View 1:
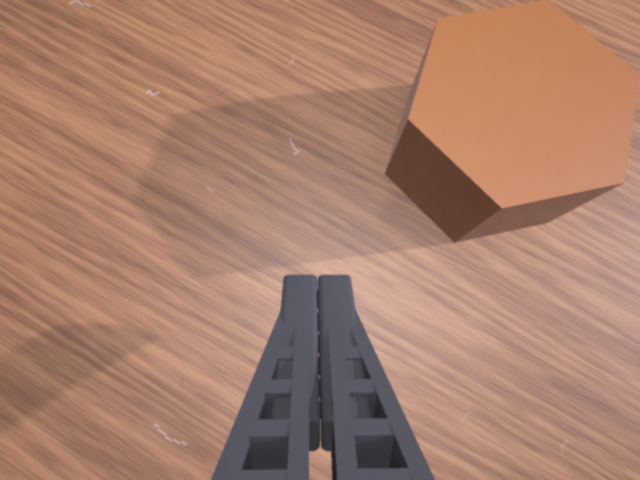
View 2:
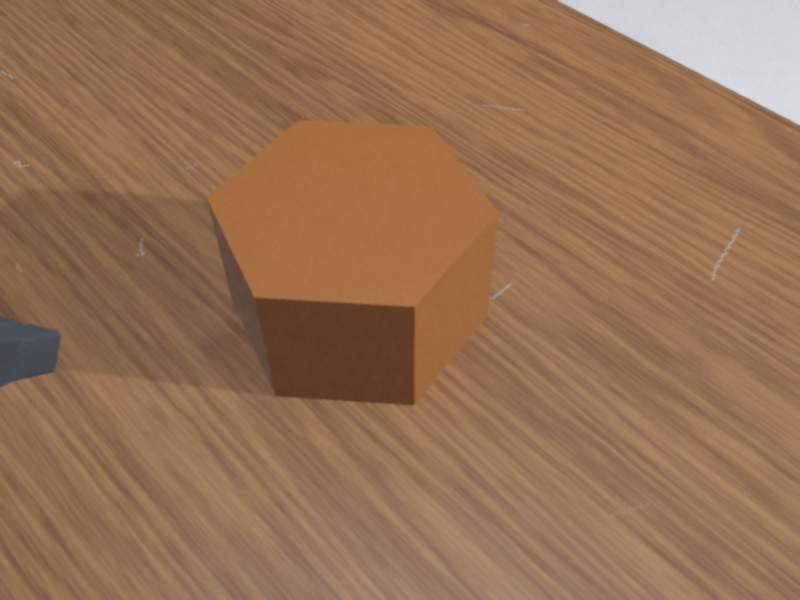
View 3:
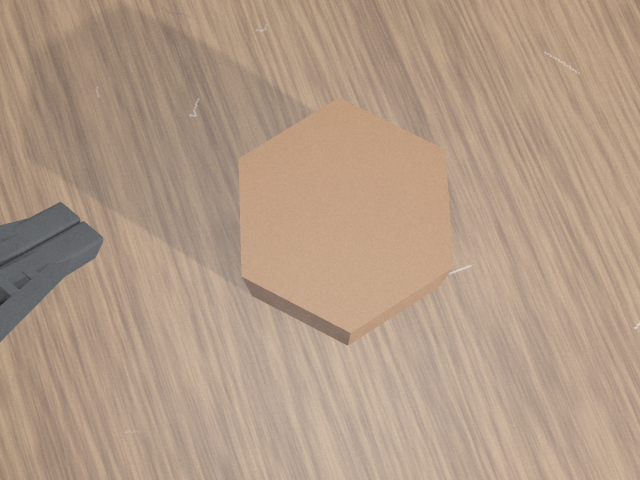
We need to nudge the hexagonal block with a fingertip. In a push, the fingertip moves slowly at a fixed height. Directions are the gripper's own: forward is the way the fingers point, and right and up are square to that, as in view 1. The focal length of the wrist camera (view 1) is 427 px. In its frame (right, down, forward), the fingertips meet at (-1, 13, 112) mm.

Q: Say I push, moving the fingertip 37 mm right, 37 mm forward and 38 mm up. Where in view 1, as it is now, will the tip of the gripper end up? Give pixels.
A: (442, 109)

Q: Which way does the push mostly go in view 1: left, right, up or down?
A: up

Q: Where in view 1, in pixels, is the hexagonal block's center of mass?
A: (497, 130)

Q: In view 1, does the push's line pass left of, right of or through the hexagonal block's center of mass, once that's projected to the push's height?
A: Left of it

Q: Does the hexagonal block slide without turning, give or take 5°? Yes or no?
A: No

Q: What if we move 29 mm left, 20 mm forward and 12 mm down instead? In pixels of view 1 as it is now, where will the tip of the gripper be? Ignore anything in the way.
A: (223, 279)

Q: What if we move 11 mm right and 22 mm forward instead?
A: (350, 244)

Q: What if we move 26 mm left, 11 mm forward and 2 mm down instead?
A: (226, 272)
